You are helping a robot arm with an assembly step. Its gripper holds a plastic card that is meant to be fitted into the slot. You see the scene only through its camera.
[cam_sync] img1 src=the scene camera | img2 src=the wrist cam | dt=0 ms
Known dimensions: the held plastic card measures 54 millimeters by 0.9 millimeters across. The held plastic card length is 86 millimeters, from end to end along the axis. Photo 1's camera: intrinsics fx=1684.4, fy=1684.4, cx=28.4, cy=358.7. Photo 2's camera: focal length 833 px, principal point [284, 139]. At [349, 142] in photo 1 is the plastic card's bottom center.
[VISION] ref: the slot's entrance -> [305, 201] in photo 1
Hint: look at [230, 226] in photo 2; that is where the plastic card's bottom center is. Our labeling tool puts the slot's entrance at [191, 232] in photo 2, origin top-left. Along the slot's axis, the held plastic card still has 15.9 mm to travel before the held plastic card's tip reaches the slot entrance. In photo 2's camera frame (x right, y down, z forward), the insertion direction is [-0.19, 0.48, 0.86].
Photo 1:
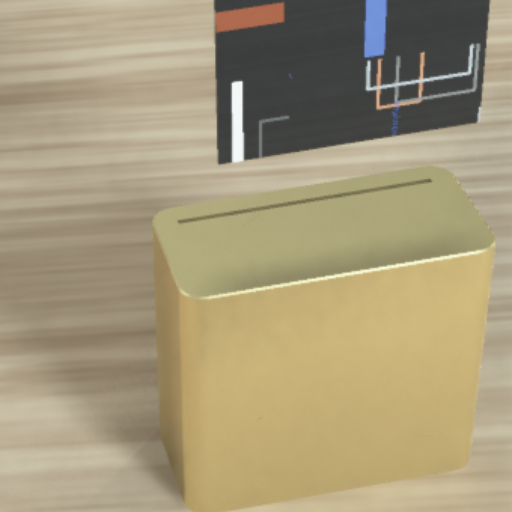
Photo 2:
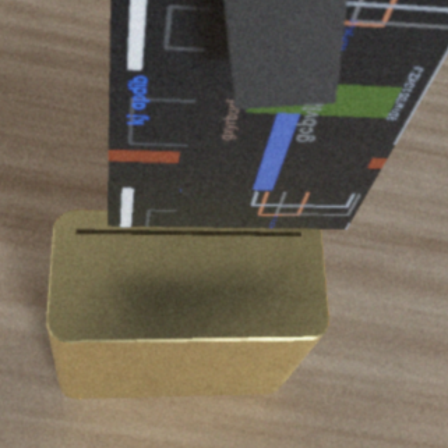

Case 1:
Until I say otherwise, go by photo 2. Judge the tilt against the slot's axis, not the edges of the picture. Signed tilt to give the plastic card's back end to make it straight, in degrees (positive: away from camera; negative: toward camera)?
-3°

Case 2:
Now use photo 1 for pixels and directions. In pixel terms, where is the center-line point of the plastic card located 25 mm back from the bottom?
[353, 28]

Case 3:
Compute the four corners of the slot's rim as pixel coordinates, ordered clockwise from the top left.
[181, 219], [425, 179], [427, 182], [183, 223]

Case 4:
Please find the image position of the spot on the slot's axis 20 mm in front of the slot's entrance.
[307, 118]

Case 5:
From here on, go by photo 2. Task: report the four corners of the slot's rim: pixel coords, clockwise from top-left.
[80, 229], [297, 231], [297, 236], [80, 234]

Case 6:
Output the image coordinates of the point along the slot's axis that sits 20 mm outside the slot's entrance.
[199, 198]

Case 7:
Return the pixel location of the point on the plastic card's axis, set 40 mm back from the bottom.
[258, 133]

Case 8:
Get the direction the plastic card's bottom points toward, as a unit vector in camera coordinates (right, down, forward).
[-0.18, 0.52, 0.83]

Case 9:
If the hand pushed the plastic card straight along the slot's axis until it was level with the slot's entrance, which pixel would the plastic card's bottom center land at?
[221, 252]

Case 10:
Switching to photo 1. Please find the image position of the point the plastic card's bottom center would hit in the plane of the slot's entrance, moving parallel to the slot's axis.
[346, 208]

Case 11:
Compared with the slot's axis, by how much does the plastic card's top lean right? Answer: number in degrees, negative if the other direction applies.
-1

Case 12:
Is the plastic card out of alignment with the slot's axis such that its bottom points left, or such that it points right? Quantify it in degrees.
right, 1°

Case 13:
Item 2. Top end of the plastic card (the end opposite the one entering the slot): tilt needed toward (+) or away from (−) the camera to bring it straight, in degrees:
3°

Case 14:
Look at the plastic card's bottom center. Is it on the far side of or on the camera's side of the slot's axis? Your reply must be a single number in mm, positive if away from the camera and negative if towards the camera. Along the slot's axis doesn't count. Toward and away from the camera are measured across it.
-2.3

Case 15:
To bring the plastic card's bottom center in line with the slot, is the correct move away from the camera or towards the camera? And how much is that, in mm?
away, 2.3 mm
